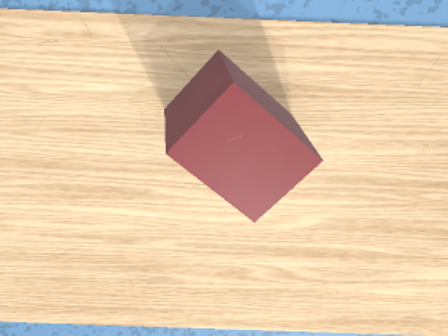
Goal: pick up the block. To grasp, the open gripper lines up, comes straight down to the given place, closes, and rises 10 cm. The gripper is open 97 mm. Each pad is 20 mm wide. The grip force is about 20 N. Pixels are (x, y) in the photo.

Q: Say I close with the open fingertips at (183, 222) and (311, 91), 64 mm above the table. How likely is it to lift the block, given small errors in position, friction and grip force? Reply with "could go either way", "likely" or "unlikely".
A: could go either way
